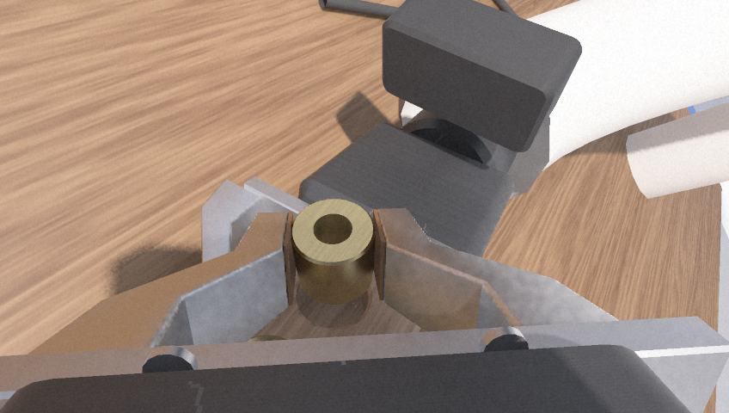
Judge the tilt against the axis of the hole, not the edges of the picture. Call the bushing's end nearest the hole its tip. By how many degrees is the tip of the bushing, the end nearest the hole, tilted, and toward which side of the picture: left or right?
6° to the right
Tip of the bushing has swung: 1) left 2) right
2
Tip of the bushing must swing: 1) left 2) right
1
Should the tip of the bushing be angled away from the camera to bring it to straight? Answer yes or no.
no
